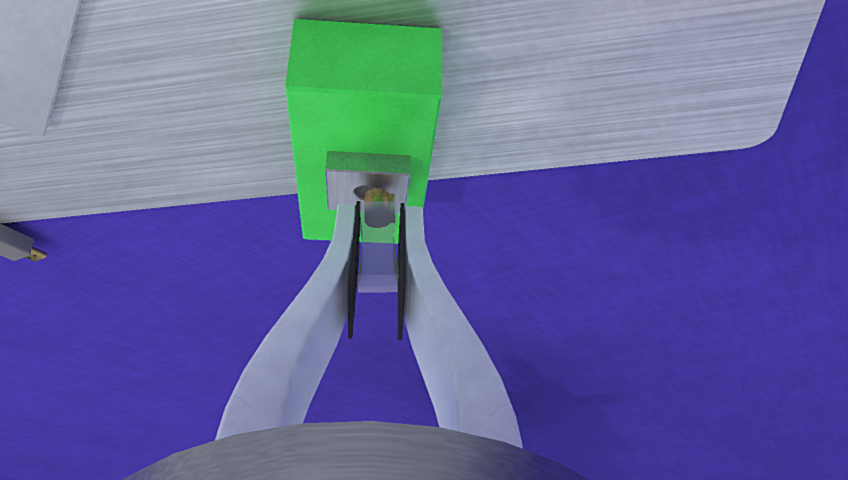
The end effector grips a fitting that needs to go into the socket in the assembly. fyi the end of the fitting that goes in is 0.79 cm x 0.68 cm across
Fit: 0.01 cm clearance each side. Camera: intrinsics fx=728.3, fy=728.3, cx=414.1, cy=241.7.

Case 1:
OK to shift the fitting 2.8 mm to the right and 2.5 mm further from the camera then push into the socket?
Not yet. That move goes the wrong way. Swing the fitting's rear end 3° to the left, pivoting on its tip. Move the fitting 2.8 mm to the left and 2.5 mm further from the camera. Then push it straight in.
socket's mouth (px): [367, 193]
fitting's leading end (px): [377, 194]
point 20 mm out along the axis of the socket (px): [363, 258]
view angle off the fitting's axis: 57°
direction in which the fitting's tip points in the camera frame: [-0.04, -0.88, 0.48]
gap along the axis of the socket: 2.0 mm
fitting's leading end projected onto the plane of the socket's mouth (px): [377, 188]
